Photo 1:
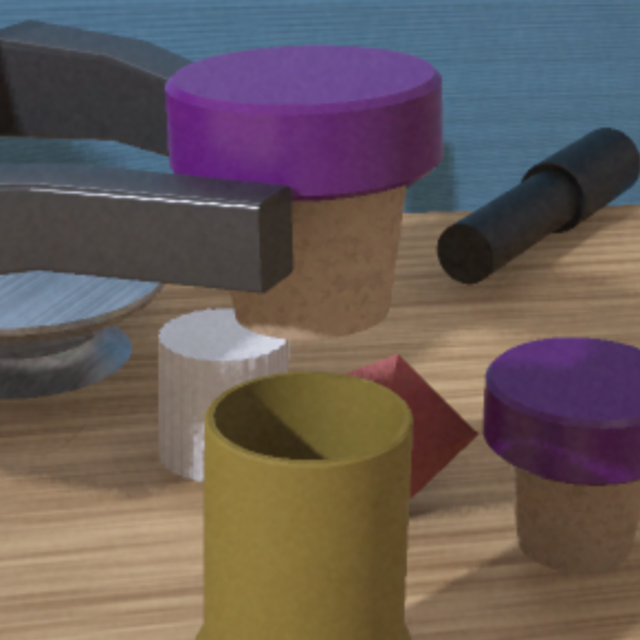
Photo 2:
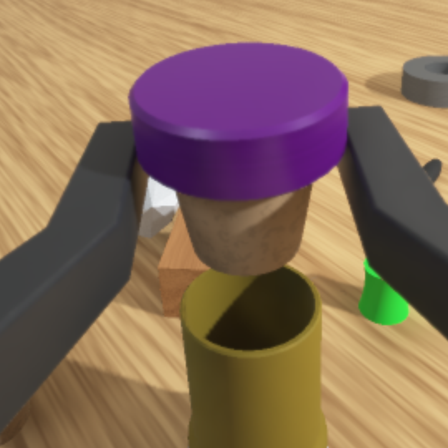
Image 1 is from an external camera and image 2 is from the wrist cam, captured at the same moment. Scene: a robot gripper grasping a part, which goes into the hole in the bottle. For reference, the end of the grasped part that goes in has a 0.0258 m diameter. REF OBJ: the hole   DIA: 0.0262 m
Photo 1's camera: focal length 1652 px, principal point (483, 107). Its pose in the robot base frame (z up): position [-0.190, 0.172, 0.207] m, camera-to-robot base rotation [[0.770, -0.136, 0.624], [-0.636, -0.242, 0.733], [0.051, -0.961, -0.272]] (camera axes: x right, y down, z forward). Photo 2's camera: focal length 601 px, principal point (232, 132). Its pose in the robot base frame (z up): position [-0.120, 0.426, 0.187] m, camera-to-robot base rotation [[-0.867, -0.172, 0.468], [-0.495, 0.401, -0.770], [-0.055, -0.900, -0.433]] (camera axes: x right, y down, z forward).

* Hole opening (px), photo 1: (309, 414)
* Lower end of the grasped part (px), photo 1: (312, 310)
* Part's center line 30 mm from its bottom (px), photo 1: (305, 96)
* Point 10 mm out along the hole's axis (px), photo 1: (311, 348)
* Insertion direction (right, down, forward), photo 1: [-0.05, 0.96, 0.27]
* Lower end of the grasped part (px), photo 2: (246, 238)
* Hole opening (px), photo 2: (250, 301)
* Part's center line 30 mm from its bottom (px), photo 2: (238, 97)
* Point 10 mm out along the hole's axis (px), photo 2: (248, 261)
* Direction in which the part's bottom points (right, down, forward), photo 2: [0.06, 0.87, 0.49]
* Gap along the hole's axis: 15.6 mm
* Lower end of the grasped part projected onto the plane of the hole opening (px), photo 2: (250, 301)
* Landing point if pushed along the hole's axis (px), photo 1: (310, 414)
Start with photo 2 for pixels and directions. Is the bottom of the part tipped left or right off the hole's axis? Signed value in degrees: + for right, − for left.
+0.2
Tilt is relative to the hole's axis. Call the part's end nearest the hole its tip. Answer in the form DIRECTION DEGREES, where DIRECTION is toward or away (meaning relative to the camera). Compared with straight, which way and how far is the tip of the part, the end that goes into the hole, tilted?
away 3.6
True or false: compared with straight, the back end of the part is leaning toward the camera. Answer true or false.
true
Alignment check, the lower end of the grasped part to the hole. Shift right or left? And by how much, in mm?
0.0 mm
